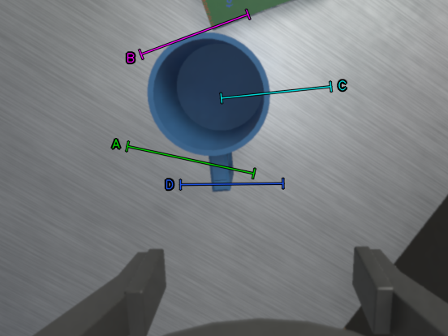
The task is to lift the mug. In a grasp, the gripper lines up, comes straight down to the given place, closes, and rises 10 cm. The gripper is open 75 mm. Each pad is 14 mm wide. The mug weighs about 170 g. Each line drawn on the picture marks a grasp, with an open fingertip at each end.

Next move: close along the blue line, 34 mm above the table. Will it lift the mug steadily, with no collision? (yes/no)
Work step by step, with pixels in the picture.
Open fingertips: (180, 184) and (283, 183)
Way in: clear.
The fingers overlap it by 30 mm from their tips.
Width at the pads: 11 mm
Once gripped, the pads press on it head-on.
Weight: about 170 g
Center of mass: (217, 99), 57 mm horizontally from the middle of where it's gripped
The pads can hold that.
Answer: yes
